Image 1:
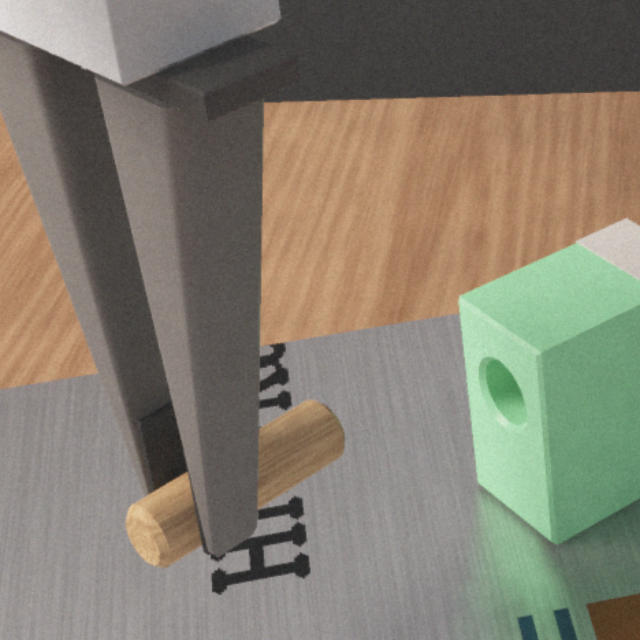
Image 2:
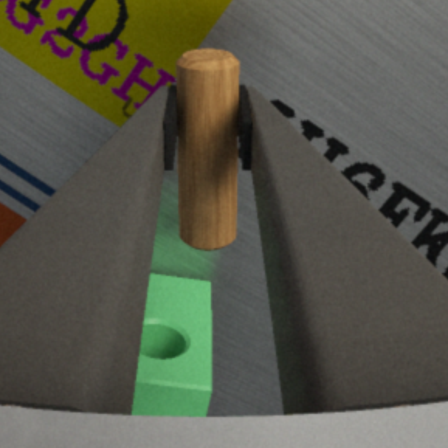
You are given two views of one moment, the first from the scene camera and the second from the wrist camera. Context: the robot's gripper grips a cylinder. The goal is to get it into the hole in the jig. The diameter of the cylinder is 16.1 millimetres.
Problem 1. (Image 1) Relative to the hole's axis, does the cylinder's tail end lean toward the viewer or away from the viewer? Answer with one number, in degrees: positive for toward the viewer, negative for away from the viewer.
7

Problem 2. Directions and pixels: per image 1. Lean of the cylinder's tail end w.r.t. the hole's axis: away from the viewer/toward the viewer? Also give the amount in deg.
toward, 7 degrees

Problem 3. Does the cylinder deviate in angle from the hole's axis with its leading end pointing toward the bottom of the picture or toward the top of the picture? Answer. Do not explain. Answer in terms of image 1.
up

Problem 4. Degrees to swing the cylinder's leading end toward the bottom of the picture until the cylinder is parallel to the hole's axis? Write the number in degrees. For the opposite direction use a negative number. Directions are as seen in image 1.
6

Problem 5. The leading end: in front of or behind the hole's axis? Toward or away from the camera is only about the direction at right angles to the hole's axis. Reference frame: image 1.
behind

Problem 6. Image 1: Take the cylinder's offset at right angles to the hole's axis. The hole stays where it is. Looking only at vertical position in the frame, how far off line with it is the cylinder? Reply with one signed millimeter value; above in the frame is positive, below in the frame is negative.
+12.0 mm
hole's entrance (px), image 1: (502, 394)
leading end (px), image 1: (328, 425)
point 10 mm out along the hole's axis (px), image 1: (470, 410)
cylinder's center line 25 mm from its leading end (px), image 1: (245, 476)
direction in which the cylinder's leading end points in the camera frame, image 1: [0.66, -0.36, 0.66]
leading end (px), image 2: (207, 239)
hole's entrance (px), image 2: (158, 338)
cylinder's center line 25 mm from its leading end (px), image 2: (207, 158)
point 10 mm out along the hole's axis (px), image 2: (162, 314)
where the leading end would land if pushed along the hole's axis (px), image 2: (185, 357)
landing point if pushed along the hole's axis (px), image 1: (479, 353)

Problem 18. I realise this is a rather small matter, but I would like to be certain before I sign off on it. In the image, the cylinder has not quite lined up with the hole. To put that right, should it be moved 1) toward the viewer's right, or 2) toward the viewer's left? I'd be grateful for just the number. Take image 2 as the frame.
2
